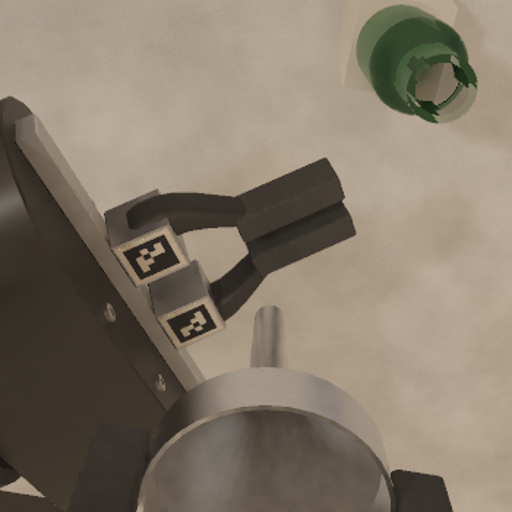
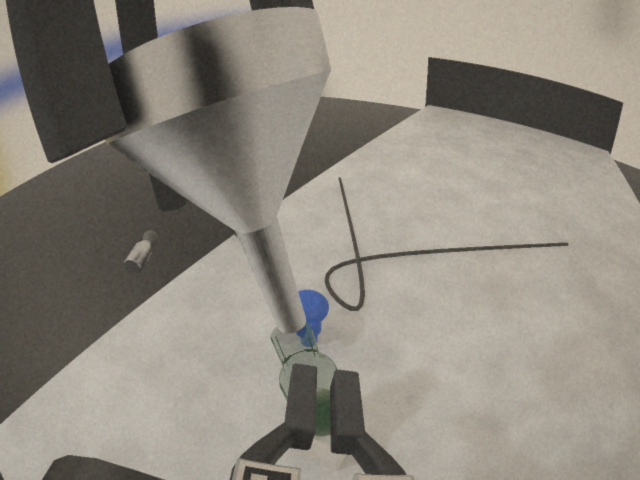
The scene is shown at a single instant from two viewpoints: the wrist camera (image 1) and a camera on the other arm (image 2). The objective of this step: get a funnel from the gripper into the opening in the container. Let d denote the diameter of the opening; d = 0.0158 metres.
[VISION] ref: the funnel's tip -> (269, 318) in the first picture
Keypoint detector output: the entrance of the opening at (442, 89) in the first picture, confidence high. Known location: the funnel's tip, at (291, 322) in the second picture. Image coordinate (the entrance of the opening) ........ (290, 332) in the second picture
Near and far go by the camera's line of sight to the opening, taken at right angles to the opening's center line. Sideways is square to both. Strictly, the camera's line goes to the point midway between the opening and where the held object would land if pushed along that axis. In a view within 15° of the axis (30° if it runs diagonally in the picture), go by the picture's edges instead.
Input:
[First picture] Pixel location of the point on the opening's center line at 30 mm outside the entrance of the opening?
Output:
(468, 114)

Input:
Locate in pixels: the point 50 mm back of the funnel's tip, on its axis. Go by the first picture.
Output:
(267, 464)

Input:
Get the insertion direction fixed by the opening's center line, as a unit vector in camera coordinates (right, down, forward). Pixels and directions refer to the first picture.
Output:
[0.01, -0.32, 0.95]

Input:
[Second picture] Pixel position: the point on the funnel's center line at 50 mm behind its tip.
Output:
(218, 106)

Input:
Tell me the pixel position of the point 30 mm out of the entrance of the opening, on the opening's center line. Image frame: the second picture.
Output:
(272, 284)

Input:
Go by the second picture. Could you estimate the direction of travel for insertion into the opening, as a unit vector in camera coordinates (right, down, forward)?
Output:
[0.21, 0.85, 0.48]

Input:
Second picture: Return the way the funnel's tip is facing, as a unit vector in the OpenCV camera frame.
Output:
[0.22, 0.85, 0.49]

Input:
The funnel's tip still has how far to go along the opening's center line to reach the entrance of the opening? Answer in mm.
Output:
60 mm

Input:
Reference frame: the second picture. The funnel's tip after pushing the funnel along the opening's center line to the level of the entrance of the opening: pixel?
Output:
(338, 442)

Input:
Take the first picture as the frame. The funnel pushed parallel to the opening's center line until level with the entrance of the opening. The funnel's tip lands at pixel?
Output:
(269, 221)

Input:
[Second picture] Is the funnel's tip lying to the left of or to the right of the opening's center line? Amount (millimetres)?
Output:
right, 1 mm

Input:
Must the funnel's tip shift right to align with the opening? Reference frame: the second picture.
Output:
no

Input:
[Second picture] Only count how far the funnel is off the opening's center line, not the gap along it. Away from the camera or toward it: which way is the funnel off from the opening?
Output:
toward

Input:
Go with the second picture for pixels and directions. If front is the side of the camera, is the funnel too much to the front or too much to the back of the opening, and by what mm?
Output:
Too much to the front, 66 mm.

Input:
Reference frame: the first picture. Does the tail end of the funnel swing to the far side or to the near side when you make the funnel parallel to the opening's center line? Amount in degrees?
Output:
0 deg

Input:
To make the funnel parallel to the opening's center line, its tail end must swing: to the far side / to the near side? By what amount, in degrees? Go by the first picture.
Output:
0 deg

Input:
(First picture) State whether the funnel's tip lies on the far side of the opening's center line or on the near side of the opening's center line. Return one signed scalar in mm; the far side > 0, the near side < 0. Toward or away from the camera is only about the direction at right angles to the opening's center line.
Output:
21

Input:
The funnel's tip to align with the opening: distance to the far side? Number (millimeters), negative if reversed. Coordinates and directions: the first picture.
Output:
-21
